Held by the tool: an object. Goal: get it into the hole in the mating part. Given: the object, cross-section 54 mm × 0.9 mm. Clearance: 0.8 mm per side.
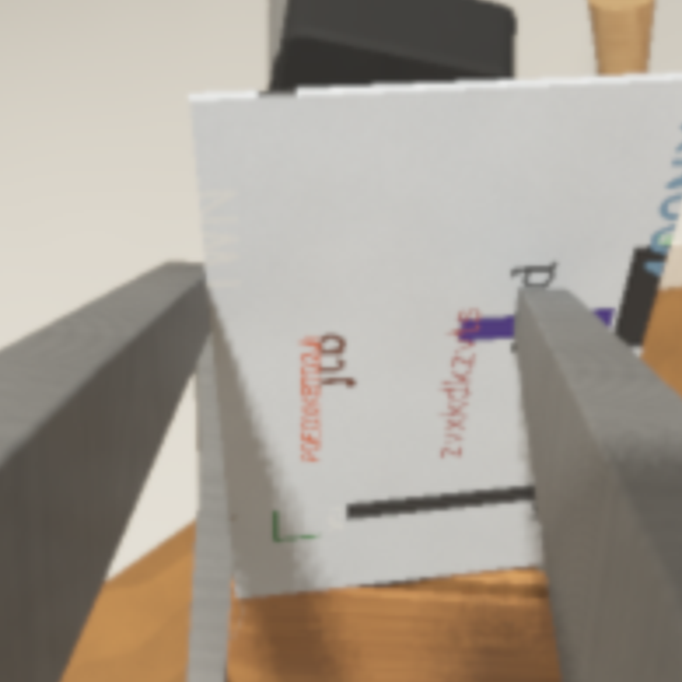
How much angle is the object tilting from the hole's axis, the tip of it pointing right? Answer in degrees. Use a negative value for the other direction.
5
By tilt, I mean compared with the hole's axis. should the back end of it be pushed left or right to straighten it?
right
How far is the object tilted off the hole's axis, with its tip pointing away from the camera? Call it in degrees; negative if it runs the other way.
1
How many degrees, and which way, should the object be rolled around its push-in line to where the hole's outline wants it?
9° clockwise.
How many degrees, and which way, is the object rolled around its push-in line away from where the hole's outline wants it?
9° counterclockwise.
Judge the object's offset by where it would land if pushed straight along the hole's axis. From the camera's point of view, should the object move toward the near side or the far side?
Toward the far side.
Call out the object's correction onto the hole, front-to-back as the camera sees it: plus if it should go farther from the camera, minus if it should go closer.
+1.6 mm
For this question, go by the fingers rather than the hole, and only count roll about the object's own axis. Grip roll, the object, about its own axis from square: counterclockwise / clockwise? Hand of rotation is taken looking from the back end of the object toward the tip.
Counterclockwise
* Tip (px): (413,577)
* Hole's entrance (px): (425,582)
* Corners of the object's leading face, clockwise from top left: (244,593), (572,556), (574,561), (245,598)
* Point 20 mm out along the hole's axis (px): (446,503)
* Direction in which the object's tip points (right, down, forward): [-0.07, 0.67, 0.74]
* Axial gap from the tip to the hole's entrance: 2.7 mm
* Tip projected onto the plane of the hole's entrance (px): (410,587)
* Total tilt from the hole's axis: 5°
